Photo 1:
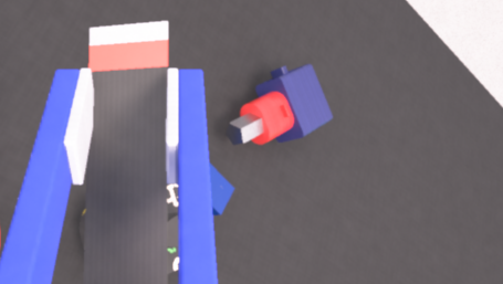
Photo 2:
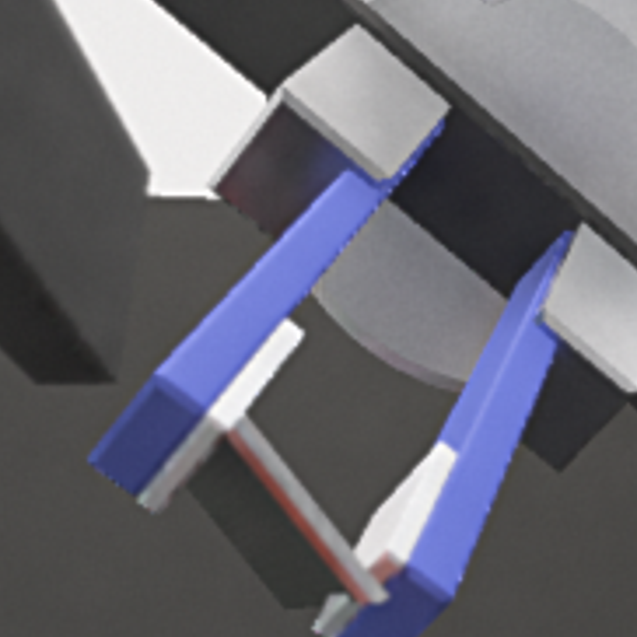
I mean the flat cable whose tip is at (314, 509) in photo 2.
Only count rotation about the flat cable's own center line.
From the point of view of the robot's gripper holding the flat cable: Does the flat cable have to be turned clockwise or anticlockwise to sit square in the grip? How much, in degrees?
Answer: 15.1° clockwise
